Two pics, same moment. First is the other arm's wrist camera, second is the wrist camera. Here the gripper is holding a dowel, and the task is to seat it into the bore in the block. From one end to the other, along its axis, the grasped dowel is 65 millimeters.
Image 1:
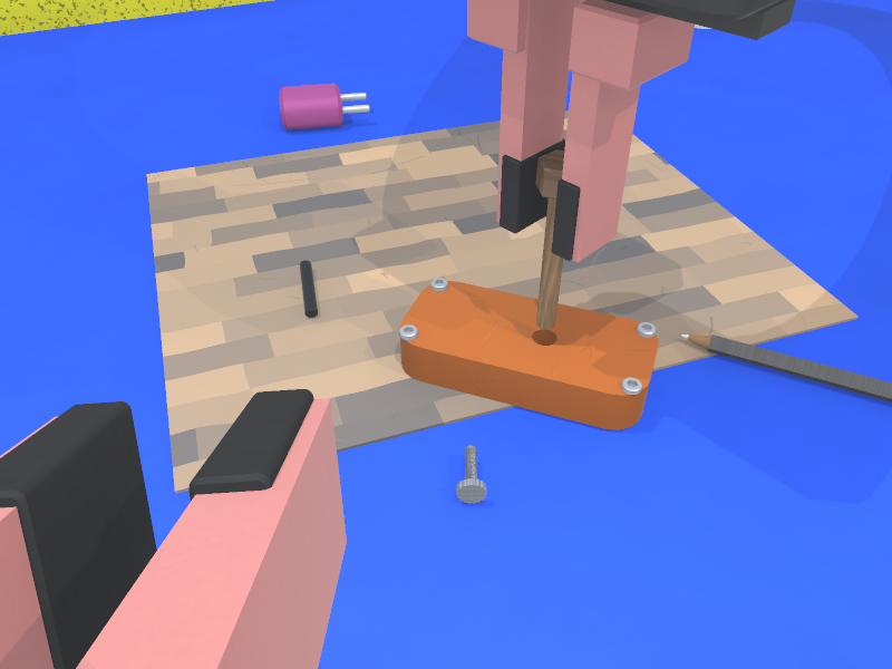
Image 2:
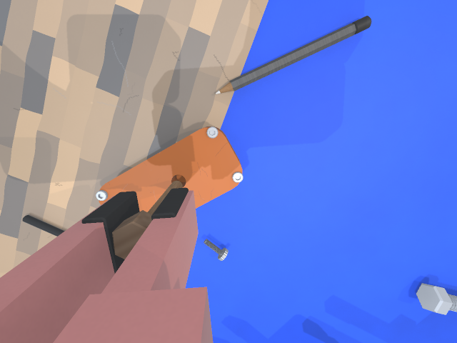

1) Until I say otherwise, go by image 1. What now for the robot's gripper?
It's lined up and straight, so slide it straight in.
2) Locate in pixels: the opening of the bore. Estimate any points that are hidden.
[544, 337]
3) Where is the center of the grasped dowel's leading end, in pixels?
[545, 324]
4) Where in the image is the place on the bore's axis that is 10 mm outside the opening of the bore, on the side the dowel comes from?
[546, 316]
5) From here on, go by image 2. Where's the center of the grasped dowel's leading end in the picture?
[177, 185]
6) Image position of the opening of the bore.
[178, 181]
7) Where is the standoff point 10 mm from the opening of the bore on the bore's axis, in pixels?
[175, 186]
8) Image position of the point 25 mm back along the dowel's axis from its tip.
[166, 200]
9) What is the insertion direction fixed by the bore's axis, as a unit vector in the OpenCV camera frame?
[-0.01, -0.23, 0.97]
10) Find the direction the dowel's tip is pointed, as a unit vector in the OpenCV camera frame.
[-0.01, -0.23, 0.97]
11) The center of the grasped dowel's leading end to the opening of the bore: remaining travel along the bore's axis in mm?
6.9 mm
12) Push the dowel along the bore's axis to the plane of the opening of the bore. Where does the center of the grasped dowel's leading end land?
[179, 182]
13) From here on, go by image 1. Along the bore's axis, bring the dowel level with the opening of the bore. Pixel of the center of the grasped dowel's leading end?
[544, 338]
